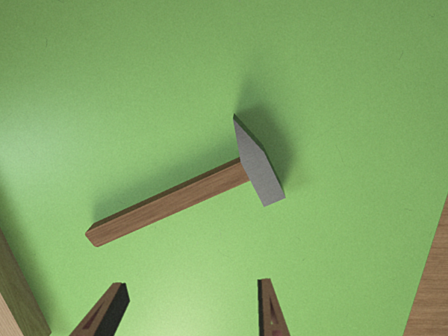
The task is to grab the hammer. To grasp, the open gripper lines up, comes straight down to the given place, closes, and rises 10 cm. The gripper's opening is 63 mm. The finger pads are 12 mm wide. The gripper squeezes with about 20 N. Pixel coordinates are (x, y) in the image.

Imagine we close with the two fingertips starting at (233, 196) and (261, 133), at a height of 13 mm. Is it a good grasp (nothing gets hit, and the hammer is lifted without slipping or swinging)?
Yes.
